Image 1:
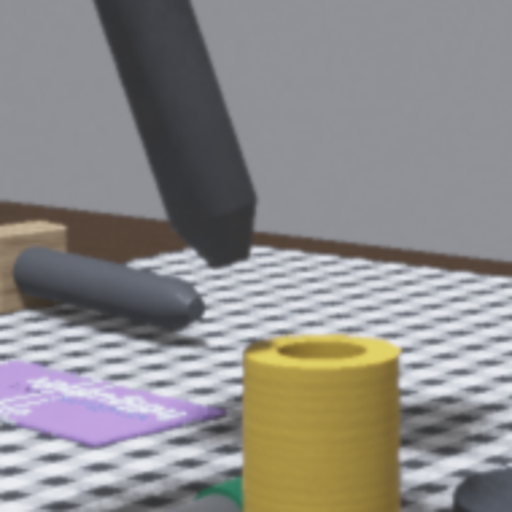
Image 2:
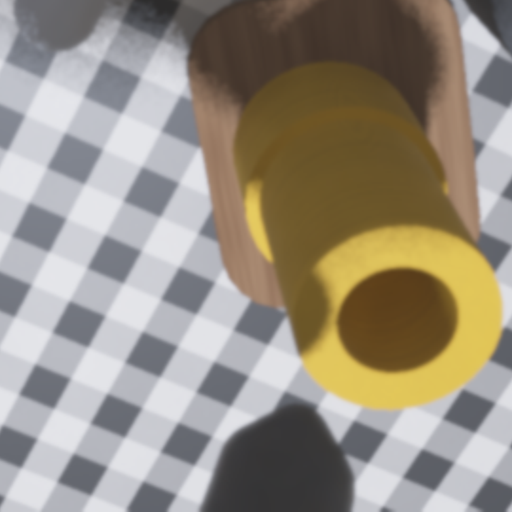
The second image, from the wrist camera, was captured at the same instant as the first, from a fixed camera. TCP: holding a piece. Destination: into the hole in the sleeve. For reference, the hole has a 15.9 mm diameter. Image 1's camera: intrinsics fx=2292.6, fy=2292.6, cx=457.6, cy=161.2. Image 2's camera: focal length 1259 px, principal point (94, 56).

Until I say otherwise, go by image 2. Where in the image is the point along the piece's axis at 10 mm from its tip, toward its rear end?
(284, 481)
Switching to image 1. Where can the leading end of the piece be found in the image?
(231, 263)
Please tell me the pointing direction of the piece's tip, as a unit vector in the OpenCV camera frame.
[0.31, 0.94, 0.11]
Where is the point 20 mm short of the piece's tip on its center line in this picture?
(193, 152)
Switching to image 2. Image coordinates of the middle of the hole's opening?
(397, 320)
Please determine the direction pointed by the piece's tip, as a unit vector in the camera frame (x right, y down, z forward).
[0.32, -0.34, 0.88]
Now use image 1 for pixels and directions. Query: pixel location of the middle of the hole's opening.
(321, 350)
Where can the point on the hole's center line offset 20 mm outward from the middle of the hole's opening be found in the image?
(321, 235)
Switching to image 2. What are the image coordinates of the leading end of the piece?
(300, 427)
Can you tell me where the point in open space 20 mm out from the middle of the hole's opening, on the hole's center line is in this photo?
(437, 414)
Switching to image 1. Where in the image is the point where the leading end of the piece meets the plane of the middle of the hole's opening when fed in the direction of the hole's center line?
(232, 353)
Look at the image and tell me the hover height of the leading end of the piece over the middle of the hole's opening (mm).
15.6
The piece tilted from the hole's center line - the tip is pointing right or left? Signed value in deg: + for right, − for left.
18.4
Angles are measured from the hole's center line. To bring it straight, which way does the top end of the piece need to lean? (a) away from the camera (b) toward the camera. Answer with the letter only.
b
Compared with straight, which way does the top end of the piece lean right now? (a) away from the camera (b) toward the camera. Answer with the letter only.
a
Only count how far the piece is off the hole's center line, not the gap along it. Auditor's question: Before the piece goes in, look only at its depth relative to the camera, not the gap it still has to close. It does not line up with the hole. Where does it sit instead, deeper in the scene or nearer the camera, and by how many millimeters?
Nearer the camera, 1.8 mm
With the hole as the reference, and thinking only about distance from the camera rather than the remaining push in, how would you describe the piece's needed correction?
Further from the camera
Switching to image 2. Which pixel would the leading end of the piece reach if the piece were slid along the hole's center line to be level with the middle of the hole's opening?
(281, 353)
